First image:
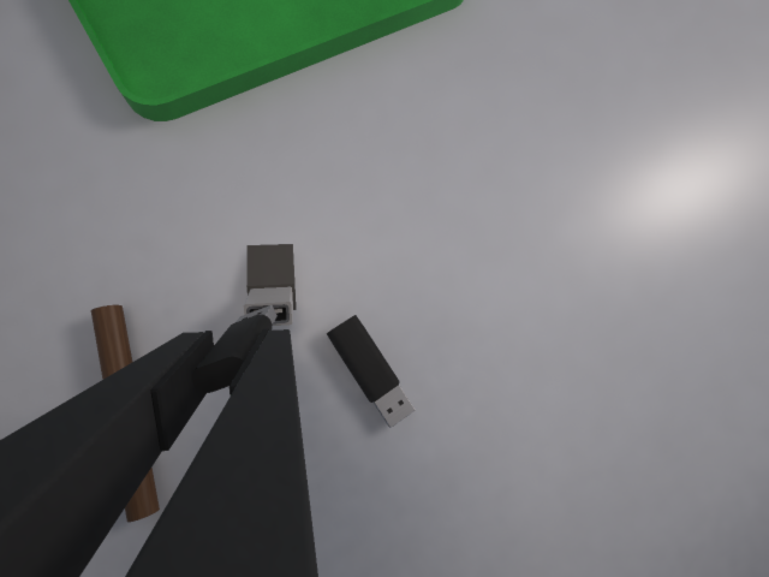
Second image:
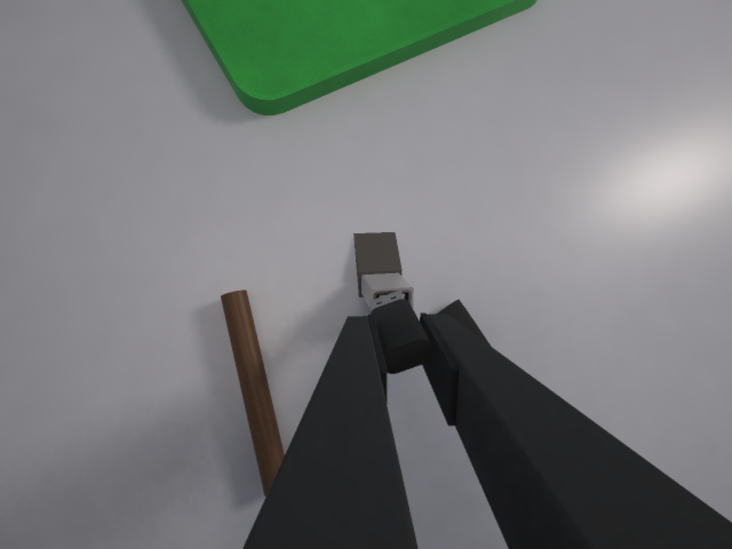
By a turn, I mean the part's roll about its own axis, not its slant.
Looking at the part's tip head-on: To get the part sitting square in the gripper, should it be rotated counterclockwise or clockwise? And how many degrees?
counterclockwise, 20°

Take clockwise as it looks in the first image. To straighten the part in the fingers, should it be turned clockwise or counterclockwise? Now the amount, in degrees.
clockwise, 20°

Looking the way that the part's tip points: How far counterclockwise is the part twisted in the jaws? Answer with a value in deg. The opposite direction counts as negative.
20
